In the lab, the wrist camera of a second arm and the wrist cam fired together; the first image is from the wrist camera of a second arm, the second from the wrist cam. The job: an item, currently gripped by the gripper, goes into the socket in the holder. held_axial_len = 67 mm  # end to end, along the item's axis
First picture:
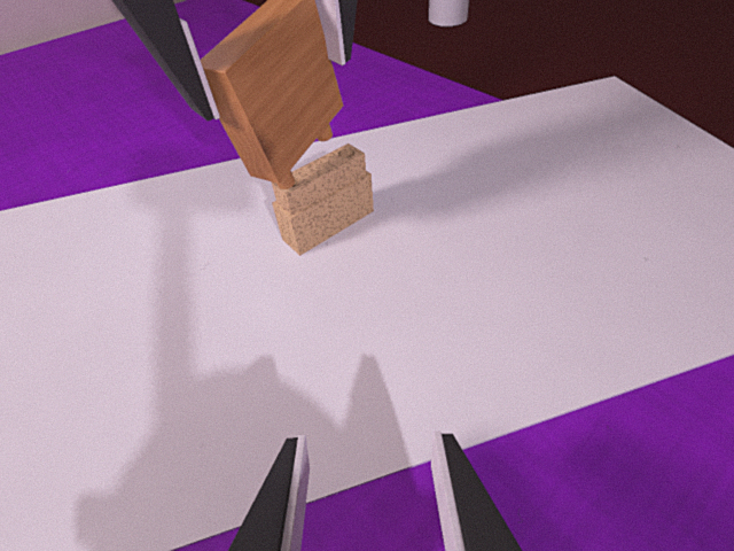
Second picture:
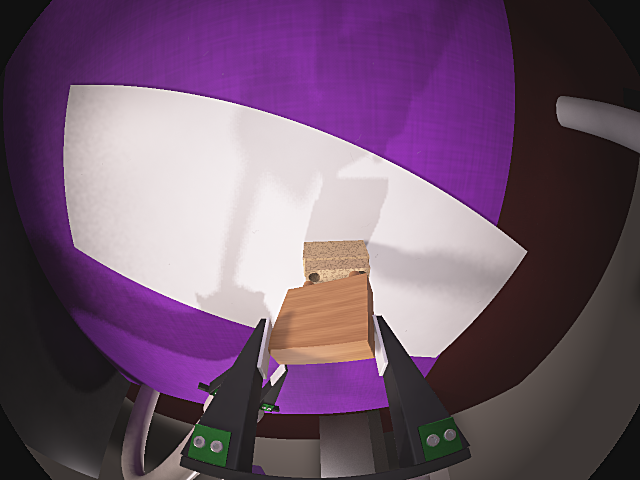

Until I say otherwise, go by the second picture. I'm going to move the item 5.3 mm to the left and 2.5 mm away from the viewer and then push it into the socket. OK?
Not yet. That move goes the wrong way. Tilt the item's tail end 10.0° to the right, pivoting on its leading end. Turn it 20.0° clockwise, as seen from its tail end. Shift the item 5.3 mm to the right and 2.5 mm away from the viewer. Then slide it straight in.
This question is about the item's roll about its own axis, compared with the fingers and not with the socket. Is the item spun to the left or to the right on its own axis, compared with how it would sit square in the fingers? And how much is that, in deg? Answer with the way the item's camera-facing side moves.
20.0° left
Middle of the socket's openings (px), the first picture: [319, 167]
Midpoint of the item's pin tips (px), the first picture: [306, 159]
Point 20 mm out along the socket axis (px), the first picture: [313, 132]
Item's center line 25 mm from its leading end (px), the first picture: [290, 118]
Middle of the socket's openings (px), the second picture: [337, 276]
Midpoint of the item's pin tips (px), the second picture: [331, 280]
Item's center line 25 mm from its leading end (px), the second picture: [327, 303]
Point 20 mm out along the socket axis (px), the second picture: [340, 293]
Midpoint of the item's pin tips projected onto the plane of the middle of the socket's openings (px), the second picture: [330, 274]
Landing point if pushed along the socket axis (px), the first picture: [308, 170]
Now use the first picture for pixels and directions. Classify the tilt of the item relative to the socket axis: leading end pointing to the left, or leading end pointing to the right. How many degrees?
8.8° right
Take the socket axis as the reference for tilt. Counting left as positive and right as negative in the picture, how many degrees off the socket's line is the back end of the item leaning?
8.8°
